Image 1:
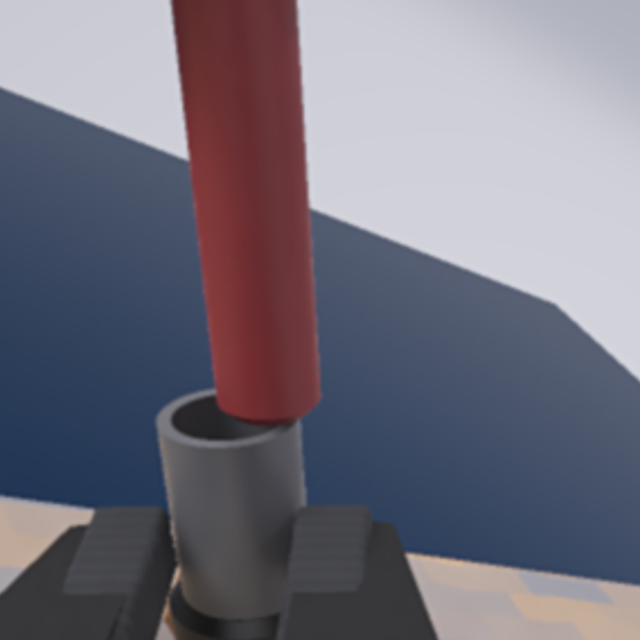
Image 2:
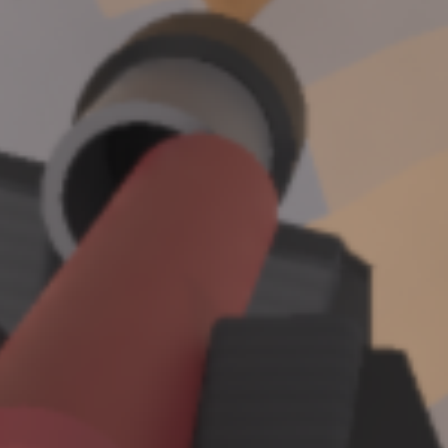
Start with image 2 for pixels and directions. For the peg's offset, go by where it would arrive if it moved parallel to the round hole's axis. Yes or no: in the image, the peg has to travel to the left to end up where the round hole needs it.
Yes

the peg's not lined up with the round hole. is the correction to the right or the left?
to the left
